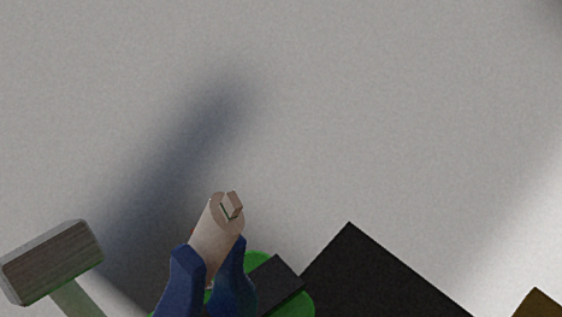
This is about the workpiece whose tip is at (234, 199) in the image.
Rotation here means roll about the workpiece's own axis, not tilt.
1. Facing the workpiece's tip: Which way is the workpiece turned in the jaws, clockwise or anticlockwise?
Clockwise
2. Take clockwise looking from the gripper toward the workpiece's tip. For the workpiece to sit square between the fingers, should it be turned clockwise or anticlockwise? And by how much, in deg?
11° clockwise
